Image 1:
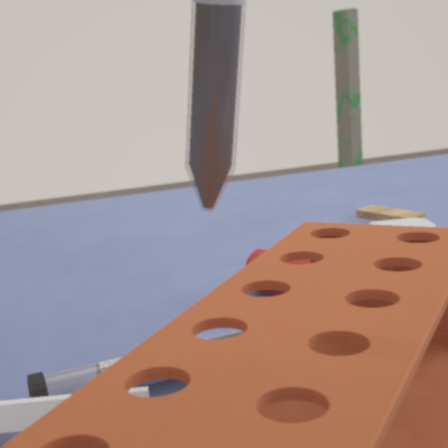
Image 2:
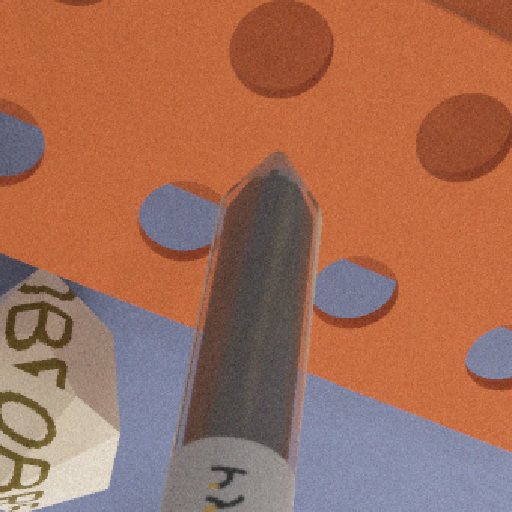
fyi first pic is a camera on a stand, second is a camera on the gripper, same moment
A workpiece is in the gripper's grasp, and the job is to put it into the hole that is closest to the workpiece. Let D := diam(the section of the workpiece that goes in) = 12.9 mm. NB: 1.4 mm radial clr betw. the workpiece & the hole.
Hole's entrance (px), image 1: (219,328)
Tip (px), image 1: (207,209)
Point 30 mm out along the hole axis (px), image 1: (211,222)
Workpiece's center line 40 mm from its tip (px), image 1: (216,55)
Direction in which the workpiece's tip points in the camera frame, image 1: [-0.04, 0.93, 0.36]
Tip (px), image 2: (278,161)
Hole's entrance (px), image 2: (281,50)
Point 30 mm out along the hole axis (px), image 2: (296,149)
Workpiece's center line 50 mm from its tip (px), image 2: (233,459)
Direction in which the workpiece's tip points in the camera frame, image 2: [0.14, -0.76, 0.64]
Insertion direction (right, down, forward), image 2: [0.00, -0.68, 0.74]
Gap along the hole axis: 3.42 cm
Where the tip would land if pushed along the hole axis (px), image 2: (263,47)
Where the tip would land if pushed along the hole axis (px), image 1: (217,332)
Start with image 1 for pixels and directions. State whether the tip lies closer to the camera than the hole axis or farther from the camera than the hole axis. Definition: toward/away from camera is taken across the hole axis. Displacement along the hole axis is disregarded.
Closer
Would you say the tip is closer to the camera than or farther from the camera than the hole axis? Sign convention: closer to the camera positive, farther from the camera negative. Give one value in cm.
0.27
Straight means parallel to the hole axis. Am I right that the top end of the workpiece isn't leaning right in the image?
No
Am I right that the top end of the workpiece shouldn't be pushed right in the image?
Yes
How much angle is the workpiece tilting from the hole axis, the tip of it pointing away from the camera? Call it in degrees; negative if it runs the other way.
8.6
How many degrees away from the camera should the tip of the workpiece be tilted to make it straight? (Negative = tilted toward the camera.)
-8.6°
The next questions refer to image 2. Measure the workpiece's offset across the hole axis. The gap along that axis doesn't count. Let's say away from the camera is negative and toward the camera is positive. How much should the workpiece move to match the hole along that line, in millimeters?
-1.0 mm
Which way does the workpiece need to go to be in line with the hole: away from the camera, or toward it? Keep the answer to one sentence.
It needs to go away from the camera.
